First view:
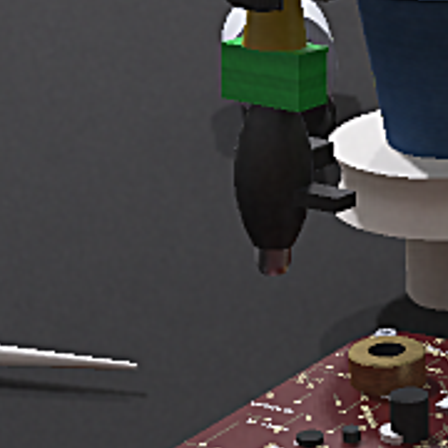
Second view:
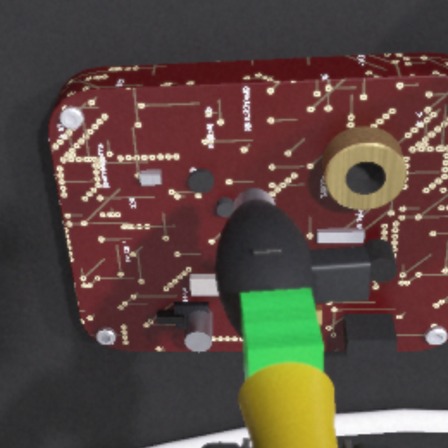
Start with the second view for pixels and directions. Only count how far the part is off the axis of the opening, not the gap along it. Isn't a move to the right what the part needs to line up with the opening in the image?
Yes

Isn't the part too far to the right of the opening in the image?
No

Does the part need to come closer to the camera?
No.

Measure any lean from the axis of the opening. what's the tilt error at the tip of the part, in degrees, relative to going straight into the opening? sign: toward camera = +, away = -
+2°

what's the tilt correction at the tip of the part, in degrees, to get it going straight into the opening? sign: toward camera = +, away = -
-2°

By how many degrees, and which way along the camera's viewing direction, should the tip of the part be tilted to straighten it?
2° away from the camera

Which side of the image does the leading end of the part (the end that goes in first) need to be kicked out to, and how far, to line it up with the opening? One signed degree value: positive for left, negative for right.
-5°

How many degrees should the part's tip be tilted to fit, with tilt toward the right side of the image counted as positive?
5°

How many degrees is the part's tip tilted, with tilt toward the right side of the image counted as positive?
-5°
